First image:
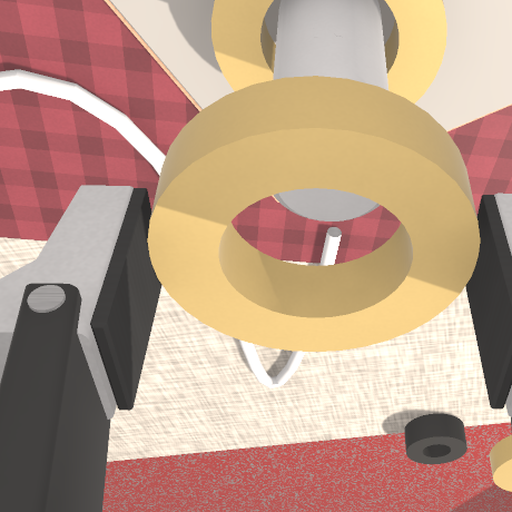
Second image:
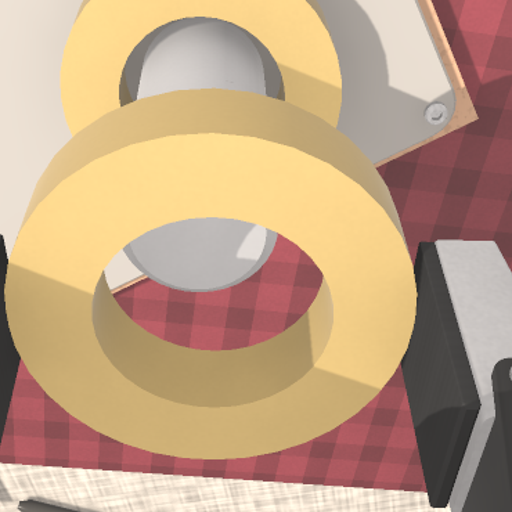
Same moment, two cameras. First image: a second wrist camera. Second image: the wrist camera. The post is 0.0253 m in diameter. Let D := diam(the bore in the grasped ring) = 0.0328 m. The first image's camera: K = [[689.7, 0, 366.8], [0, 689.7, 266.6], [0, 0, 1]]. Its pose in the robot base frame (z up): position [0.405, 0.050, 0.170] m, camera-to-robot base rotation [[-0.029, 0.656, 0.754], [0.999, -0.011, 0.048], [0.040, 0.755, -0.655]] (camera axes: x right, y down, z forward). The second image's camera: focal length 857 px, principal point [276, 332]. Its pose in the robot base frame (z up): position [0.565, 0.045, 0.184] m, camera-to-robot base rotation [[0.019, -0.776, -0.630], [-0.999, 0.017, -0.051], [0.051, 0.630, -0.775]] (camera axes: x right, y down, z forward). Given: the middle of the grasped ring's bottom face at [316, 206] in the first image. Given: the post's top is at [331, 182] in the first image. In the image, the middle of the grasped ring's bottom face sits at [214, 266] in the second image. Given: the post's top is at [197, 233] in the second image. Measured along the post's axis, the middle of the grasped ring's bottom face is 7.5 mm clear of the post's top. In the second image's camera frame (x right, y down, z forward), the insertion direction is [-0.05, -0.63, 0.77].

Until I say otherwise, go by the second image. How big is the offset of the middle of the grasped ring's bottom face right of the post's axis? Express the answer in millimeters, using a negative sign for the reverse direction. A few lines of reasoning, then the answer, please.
Leading end at [214, 266], post at [197, 233]
Gap along the axis ≈ 7.5 mm
Pushed straight on, it lands at [215, 238]
Its miss has a component of 18.0 px right
Scale that way ≈ 6.5 px/mm
Offset = 18.0 / 6.5 = 2.8 mm
So: +2.8
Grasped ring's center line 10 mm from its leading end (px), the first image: [316, 246]
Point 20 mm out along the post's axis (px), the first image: [332, 260]
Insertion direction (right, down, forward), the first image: [-0.04, -0.75, 0.65]
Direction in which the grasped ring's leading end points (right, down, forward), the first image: [-0.05, -0.75, 0.65]
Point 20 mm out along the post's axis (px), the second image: [194, 313]
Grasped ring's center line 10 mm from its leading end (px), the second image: [214, 307]
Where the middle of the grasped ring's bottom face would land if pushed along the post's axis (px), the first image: [317, 178]
